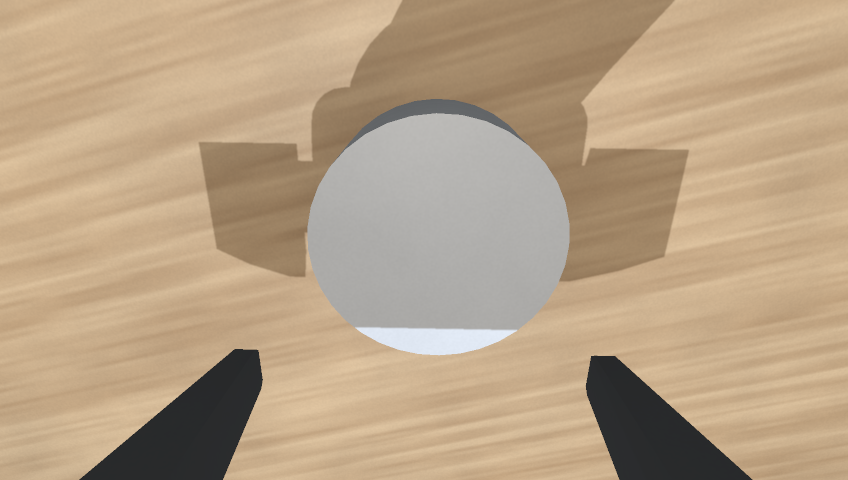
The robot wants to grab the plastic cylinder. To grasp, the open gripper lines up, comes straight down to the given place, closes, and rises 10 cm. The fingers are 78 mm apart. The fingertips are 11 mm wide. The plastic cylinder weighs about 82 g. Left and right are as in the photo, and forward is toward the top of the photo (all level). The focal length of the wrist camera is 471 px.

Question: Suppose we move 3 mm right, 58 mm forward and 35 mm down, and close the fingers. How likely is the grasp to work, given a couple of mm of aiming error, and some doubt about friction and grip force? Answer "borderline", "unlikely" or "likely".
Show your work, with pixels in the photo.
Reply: Open fingertips: (285, 96) and (587, 101)
Their height above the table: 8 mm
Way in: clear.
The fingers overlap it by 21 mm from their tips.
They only catch its edge, so the first finger pushes it aside.
Answer: unlikely

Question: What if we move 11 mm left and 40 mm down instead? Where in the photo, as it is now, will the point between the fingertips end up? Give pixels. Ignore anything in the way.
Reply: (392, 286)

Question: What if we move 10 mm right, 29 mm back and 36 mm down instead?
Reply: (455, 370)
